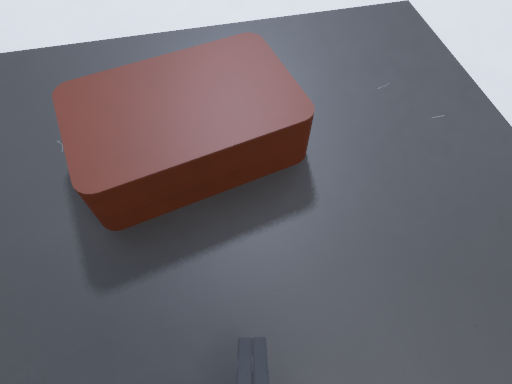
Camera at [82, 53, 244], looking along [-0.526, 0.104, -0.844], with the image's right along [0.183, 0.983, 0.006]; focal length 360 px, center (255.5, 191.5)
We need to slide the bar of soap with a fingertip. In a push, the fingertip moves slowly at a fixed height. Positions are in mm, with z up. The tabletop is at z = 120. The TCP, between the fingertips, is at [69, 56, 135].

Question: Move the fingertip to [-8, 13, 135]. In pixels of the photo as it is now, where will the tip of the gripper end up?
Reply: [105, 164]

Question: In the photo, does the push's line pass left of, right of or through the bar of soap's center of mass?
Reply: Left of it

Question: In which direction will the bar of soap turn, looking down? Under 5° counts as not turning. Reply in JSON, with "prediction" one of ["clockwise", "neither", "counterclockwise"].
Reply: {"prediction": "clockwise"}

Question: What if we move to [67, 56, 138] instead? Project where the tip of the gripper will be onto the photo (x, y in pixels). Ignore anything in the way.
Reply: [251, 352]

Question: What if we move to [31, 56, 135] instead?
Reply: [231, 237]

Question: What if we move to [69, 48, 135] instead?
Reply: [224, 368]
